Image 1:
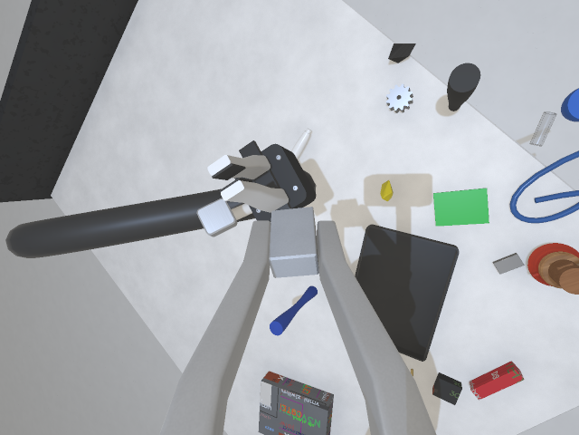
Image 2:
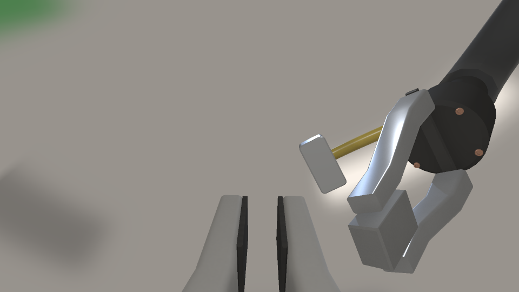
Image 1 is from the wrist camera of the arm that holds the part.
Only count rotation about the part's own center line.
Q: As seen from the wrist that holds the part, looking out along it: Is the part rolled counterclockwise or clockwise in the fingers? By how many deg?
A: 8° counterclockwise
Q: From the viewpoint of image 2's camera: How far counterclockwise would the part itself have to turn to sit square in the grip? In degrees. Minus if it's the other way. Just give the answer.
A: 8
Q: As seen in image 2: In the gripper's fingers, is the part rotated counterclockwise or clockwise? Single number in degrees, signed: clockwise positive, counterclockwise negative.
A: 8
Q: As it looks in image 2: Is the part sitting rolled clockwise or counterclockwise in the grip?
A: Clockwise
